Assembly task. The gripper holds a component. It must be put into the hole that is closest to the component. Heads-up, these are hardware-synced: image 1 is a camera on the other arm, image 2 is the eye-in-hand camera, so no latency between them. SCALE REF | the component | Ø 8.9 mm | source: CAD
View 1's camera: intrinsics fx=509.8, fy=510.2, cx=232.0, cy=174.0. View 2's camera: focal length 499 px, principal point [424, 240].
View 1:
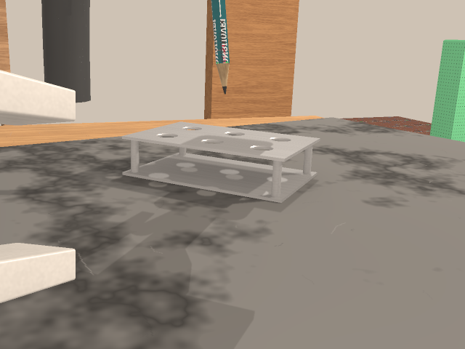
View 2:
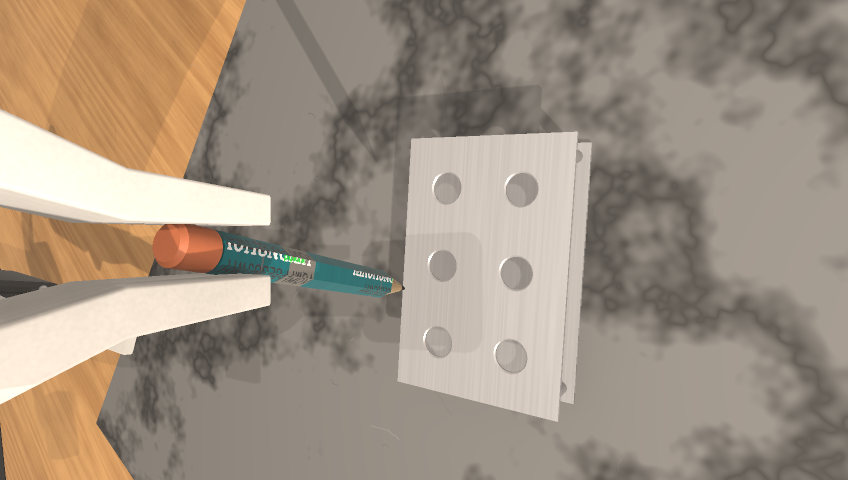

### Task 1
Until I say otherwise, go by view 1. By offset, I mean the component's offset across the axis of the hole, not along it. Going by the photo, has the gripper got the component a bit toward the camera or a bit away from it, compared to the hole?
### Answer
A bit toward the camera, 3 mm.
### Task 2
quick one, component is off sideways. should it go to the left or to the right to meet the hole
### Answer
to the left
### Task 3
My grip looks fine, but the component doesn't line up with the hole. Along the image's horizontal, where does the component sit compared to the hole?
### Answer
To the right of it.
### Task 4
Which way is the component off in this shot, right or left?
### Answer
It's off to the right.
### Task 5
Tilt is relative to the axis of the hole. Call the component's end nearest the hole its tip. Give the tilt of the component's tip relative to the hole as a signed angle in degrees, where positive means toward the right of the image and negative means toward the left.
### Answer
+6.4°
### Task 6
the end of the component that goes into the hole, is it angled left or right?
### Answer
right
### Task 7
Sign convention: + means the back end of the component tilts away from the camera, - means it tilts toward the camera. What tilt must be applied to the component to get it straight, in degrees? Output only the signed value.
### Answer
-10.2
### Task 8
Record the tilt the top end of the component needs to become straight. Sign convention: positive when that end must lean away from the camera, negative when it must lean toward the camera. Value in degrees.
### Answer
-10.2°
